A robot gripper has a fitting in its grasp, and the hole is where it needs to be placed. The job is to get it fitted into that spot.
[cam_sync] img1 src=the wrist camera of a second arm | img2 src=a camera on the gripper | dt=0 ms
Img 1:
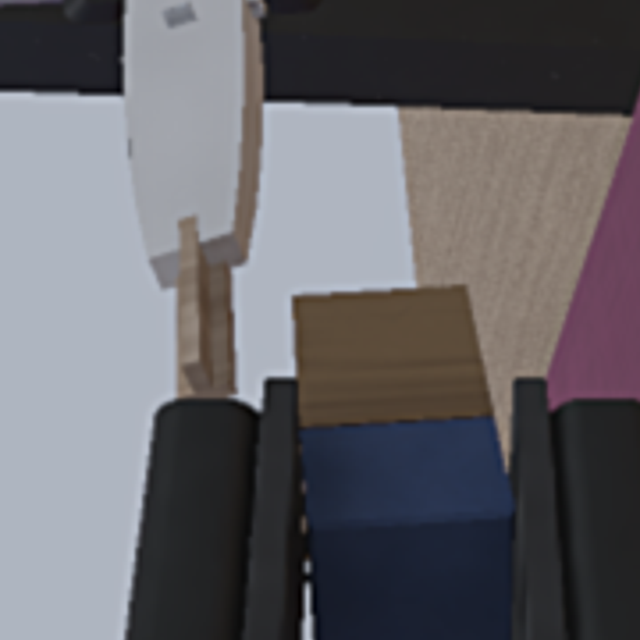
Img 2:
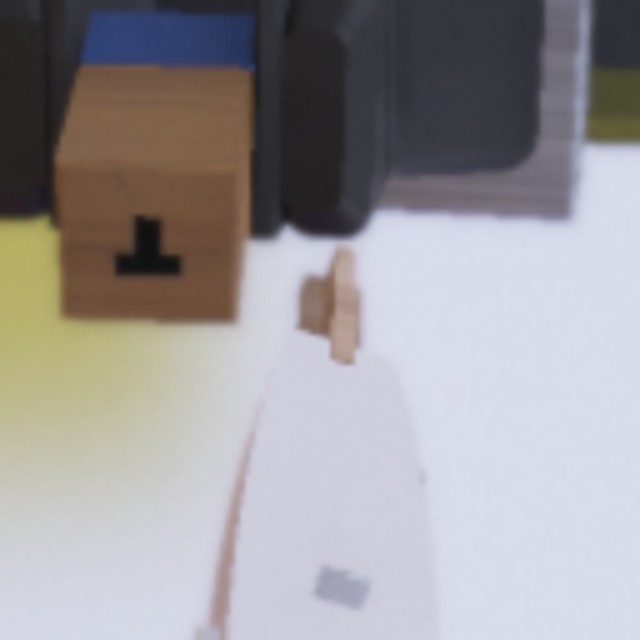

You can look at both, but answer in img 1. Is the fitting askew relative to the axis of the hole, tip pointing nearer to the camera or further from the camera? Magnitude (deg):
further, 4.4°
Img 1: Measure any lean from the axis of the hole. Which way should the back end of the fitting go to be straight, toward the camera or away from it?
Away from the camera, by 4.4°.
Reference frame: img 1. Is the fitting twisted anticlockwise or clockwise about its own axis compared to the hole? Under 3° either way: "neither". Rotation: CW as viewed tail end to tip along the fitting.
clockwise
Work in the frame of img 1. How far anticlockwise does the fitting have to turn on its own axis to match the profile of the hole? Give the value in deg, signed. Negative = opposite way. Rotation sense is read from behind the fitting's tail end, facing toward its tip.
17.2
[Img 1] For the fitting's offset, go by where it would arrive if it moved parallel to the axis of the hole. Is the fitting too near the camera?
No
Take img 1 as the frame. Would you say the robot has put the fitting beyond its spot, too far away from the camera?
Yes
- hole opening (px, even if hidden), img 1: [380, 359]
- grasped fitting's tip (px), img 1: [199, 383]
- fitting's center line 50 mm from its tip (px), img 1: [192, 19]
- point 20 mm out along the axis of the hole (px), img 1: [360, 210]
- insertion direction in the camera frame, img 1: [0.09, 0.46, -0.89]
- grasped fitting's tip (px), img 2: [337, 270]
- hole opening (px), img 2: [147, 247]
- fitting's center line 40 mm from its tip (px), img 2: [323, 589]
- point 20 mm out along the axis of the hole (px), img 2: [116, 410]
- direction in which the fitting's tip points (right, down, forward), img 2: [0.02, -0.45, 0.89]
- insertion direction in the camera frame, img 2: [0.03, -0.52, 0.85]
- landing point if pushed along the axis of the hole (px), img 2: [337, 269]
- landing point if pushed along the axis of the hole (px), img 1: [199, 385]
